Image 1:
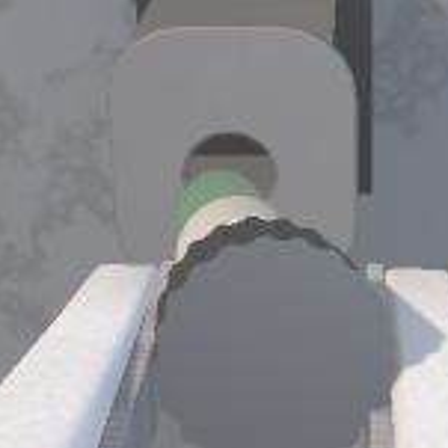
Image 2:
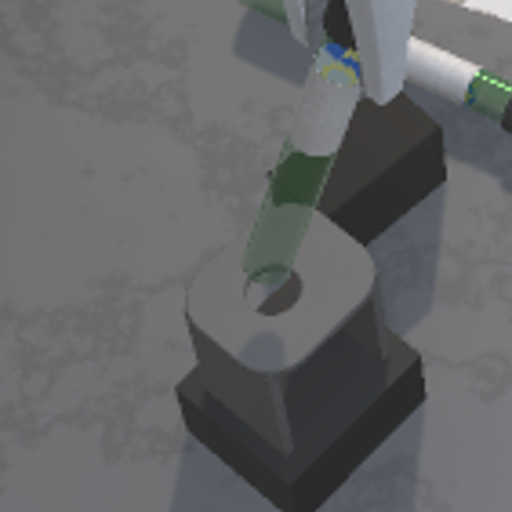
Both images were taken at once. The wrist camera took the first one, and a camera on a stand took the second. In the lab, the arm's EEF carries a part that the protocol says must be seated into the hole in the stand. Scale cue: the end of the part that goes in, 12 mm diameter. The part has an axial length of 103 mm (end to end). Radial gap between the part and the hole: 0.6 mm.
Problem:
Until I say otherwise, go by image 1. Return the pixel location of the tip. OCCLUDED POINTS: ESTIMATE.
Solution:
(220, 212)
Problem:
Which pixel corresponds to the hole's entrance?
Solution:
(230, 177)
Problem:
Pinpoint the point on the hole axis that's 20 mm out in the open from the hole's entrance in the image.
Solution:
(216, 233)
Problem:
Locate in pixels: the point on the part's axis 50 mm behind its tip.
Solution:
(236, 255)
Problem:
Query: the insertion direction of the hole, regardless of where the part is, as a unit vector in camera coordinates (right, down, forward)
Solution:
[0.00, -0.36, 0.93]
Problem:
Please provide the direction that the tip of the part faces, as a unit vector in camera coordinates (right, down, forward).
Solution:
[-0.13, -0.05, 0.99]
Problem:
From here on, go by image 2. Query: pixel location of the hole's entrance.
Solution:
(272, 289)
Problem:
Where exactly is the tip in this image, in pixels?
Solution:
(265, 267)
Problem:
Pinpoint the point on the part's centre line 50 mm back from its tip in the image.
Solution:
(314, 137)
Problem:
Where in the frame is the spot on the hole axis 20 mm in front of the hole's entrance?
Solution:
(264, 249)
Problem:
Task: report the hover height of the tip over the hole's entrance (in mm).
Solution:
11.6 mm
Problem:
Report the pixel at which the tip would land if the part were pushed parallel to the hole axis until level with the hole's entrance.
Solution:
(270, 290)
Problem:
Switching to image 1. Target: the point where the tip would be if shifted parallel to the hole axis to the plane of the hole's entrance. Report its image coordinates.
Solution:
(228, 180)
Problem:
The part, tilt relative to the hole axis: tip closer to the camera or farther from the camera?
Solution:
Farther
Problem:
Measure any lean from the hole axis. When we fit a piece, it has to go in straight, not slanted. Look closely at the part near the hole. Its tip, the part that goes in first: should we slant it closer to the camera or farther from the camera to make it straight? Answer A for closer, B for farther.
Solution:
A
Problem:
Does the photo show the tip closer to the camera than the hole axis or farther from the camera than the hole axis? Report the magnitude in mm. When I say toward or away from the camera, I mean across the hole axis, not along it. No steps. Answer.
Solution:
Farther, 0.5 mm
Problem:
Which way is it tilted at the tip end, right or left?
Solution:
left
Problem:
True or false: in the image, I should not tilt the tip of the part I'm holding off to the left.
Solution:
True
